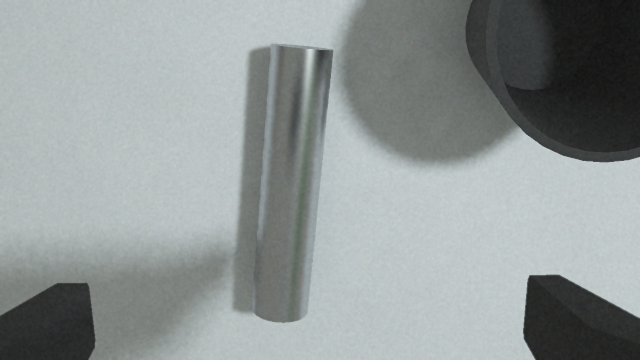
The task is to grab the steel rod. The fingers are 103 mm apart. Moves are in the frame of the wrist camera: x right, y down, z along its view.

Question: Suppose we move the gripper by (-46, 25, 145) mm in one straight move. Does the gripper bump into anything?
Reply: No.
